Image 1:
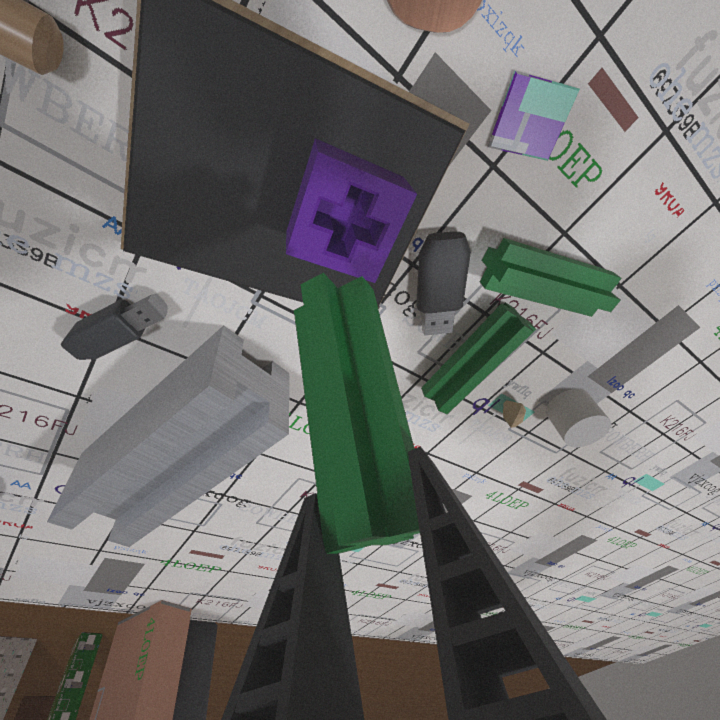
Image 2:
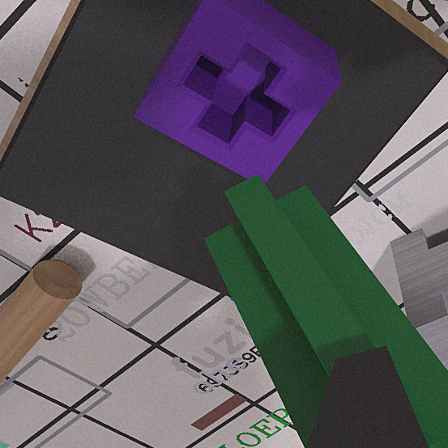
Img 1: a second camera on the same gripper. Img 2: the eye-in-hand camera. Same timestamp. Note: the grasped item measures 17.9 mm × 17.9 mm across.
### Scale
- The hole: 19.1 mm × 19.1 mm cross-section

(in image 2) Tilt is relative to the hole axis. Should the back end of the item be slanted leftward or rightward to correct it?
It should be slanted leftward.
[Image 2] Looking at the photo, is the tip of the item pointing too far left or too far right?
It's pointing too far left.
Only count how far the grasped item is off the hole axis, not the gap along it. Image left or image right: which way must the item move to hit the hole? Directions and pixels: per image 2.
Image left
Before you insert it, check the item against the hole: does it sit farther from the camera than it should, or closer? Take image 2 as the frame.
Farther
